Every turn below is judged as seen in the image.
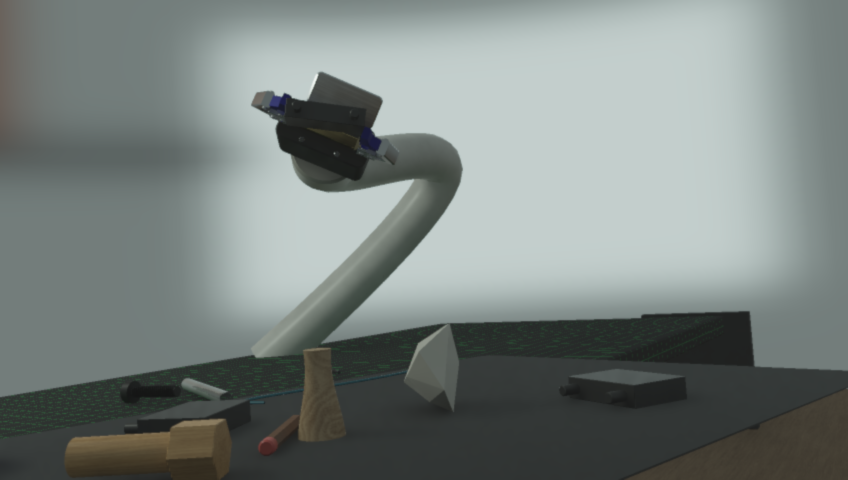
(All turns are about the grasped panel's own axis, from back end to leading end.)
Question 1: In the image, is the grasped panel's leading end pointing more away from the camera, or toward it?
Toward
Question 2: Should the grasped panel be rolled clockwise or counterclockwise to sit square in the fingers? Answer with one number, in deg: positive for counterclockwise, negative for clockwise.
-16
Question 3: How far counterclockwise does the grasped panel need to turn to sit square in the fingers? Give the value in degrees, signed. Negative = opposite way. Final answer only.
-16
